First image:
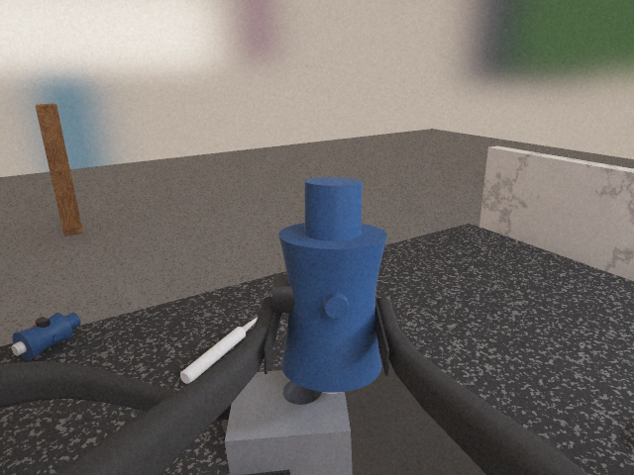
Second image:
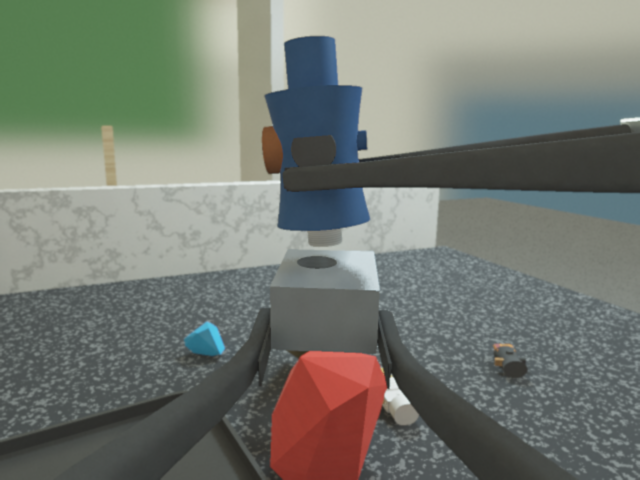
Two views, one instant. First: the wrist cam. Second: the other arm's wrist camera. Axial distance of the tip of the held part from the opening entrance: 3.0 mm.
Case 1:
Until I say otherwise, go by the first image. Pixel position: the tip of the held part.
(331, 383)

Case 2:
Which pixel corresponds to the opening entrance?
(302, 390)

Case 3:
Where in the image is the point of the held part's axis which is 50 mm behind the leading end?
(333, 196)

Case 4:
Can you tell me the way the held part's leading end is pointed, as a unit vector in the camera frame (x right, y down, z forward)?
[-0.01, 0.97, 0.25]

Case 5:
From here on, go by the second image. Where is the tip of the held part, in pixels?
(325, 243)

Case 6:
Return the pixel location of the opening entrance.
(316, 262)

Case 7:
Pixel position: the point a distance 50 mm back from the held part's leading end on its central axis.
(310, 56)

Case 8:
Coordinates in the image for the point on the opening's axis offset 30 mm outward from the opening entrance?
(318, 148)

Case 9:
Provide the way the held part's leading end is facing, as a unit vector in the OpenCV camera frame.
[0.08, 0.98, 0.18]

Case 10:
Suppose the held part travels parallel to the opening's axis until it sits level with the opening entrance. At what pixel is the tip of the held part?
(325, 253)

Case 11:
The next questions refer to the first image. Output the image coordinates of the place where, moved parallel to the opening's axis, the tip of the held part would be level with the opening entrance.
(331, 392)

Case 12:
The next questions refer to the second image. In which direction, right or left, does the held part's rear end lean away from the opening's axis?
left

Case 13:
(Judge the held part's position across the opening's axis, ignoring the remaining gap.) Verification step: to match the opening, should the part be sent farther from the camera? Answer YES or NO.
NO

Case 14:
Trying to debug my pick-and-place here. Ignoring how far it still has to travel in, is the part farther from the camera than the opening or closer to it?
Farther

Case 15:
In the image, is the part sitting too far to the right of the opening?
Yes

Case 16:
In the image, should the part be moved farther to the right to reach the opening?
No

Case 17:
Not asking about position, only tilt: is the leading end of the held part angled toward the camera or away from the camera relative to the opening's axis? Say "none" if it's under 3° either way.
toward

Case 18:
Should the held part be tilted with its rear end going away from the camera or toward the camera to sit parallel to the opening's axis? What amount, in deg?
toward, 4°

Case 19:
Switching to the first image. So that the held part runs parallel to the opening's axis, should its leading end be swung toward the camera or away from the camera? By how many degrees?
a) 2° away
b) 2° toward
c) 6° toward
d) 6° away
d

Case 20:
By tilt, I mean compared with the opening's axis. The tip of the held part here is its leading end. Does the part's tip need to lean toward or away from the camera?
It needs to lean away from the camera.

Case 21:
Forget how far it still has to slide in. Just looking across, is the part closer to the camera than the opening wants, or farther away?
closer

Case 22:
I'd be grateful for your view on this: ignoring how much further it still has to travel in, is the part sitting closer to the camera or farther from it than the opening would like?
closer
